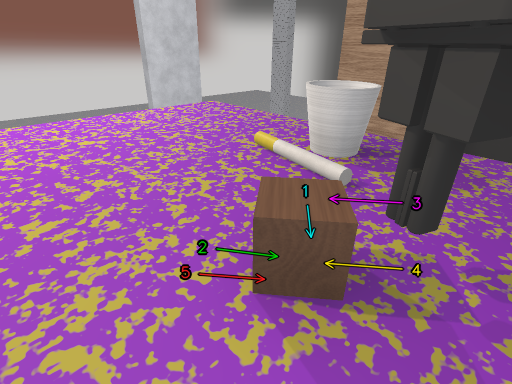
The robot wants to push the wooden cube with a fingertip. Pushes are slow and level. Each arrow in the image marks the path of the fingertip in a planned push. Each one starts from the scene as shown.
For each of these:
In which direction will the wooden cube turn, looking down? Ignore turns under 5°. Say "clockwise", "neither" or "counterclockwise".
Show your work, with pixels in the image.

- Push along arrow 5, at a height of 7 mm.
Center of mass: [299, 233]
Path: [199, 274] to [264, 279]
Looking along the push, its line passes 19 mm right of the center of mass.
Pushing on the right turns it counterclockwise.
Answer: counterclockwise

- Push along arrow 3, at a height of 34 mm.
Center of mass: [299, 233]
Path: [402, 202] to [330, 198]
Looking along the push, its line passes 19 mm right of the center of mass.
Pushing on the right turns it counterclockwise.
Answer: counterclockwise
